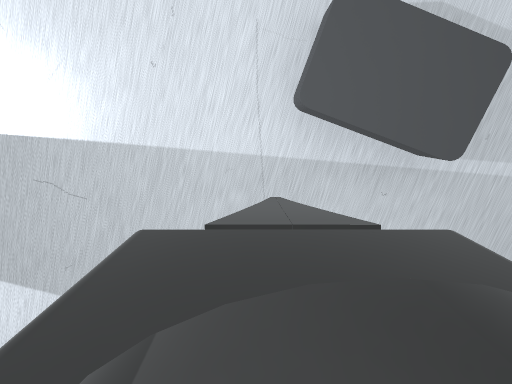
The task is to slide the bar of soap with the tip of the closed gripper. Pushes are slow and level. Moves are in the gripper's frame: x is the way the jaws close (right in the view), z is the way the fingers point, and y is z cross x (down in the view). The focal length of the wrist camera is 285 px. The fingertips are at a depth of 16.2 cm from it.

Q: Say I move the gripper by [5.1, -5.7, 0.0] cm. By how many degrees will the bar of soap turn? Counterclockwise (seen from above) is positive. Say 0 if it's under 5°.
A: 0

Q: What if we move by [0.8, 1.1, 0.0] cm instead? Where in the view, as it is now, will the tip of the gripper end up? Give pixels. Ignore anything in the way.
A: [289, 229]

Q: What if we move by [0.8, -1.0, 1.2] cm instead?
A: [288, 190]
